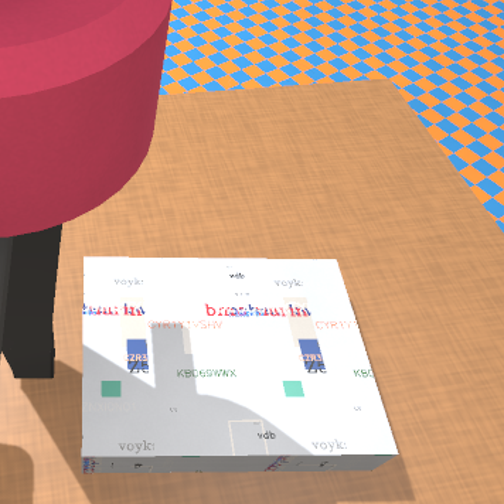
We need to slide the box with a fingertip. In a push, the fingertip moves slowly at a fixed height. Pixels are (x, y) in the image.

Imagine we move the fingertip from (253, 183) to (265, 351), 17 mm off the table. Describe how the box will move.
It slides, and turns clockwise by about 20° (seen from above).
